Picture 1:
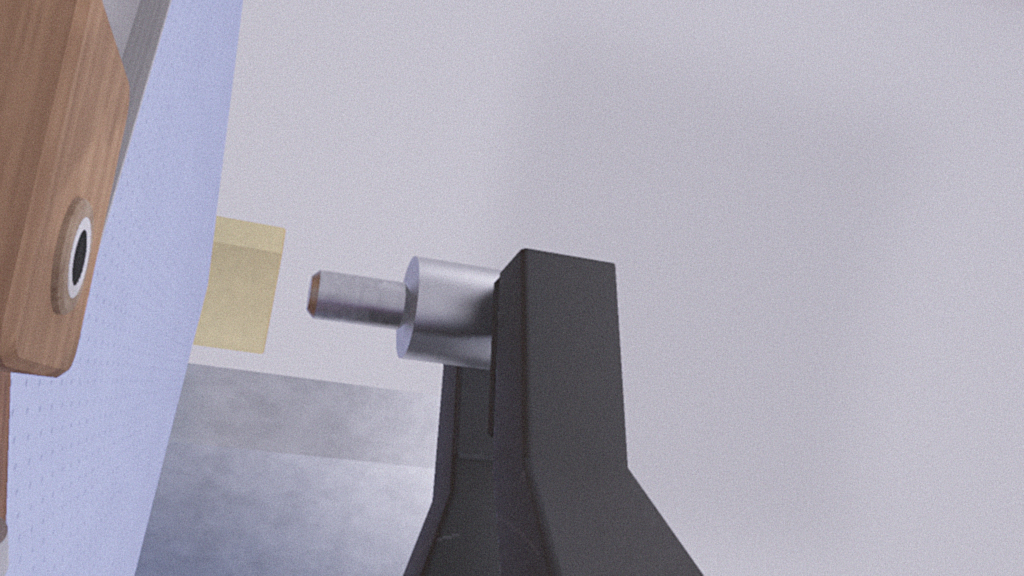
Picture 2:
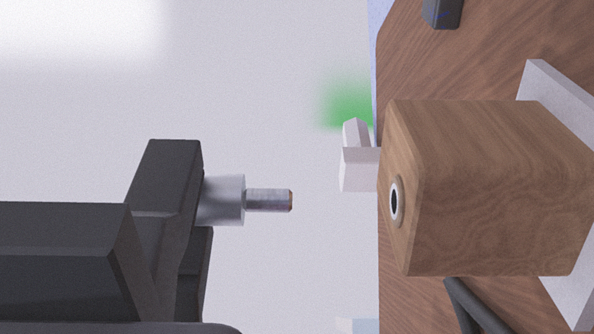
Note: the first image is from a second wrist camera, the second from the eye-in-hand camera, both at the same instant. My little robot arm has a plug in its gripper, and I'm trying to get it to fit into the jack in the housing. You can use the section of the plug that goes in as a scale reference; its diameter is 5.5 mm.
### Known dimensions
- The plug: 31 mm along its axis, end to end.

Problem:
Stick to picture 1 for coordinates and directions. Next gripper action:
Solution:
It's lined up and straight, so guide it straight in.
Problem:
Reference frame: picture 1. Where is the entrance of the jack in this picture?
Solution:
(79, 257)
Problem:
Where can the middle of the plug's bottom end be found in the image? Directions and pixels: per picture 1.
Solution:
(308, 293)
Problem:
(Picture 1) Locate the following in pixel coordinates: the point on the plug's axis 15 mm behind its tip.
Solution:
(441, 311)
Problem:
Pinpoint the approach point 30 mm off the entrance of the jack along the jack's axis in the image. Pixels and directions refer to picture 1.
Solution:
(371, 303)
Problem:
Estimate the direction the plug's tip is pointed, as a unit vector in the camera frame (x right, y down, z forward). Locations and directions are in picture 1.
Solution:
[-0.94, -0.15, -0.29]
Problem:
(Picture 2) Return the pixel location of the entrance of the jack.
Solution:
(394, 201)
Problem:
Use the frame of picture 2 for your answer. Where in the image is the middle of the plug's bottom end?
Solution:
(292, 200)
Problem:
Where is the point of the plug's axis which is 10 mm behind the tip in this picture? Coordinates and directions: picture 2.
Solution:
(248, 200)
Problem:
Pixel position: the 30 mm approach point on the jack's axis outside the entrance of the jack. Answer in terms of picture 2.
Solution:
(261, 201)
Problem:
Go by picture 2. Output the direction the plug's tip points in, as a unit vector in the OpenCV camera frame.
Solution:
[1.00, 0.02, 0.02]
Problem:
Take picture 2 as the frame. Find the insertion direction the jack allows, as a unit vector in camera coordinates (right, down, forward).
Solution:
[1.00, 0.01, 0.03]
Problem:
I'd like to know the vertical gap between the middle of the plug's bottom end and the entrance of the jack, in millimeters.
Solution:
23.1
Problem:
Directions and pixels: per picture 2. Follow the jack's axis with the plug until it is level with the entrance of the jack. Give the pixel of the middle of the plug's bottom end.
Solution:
(394, 201)
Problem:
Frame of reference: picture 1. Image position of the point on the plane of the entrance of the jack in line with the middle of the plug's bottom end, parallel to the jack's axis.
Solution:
(79, 256)
